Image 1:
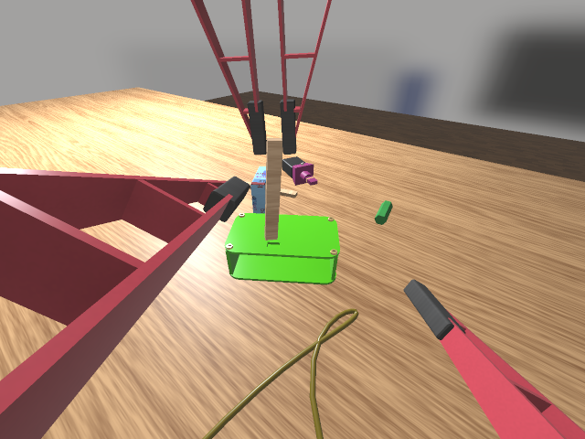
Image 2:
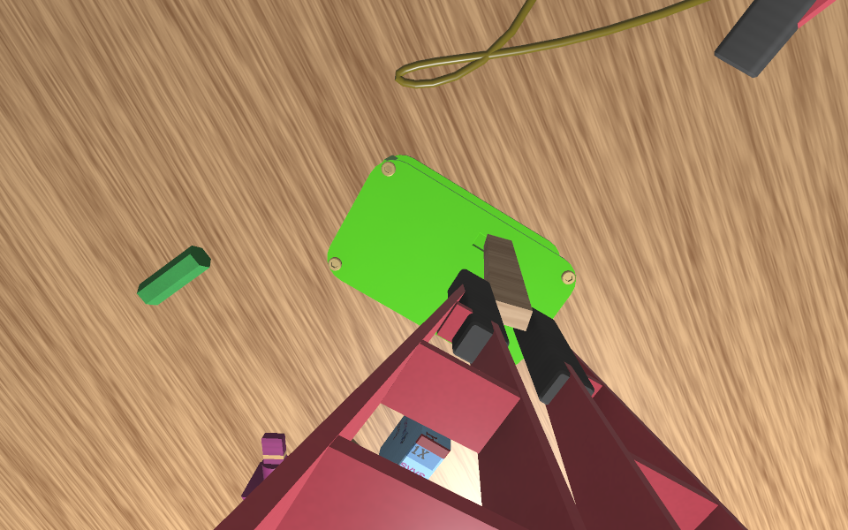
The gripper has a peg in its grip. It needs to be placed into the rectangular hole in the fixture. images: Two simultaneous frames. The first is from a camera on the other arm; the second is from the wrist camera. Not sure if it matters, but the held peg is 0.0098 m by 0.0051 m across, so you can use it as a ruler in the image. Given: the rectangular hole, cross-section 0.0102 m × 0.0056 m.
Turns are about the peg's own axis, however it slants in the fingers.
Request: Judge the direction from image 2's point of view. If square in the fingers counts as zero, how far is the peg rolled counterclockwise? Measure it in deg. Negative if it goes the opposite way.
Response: 16

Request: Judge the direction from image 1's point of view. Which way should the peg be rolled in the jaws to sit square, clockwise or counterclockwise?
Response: Clockwise
